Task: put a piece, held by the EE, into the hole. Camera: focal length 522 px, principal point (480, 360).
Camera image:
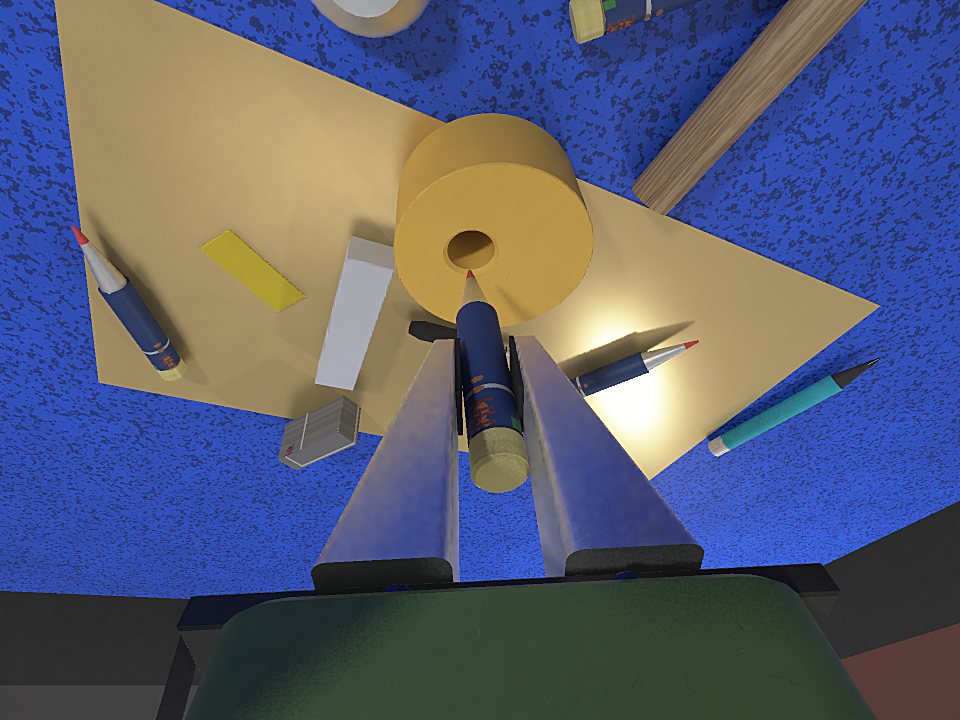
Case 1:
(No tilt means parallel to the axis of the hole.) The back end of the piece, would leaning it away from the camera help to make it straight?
Yes
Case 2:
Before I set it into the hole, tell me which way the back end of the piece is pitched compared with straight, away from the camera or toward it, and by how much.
Toward the camera by 10°
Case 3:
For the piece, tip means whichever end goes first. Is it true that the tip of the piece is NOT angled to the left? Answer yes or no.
no
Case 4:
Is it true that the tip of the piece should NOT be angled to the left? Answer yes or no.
yes
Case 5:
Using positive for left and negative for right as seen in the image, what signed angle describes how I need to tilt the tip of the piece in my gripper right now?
-2°
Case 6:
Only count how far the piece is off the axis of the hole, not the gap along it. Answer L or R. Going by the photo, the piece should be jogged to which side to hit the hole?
R
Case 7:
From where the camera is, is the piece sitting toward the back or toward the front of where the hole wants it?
front
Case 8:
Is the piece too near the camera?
Yes
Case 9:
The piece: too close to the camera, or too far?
Too close
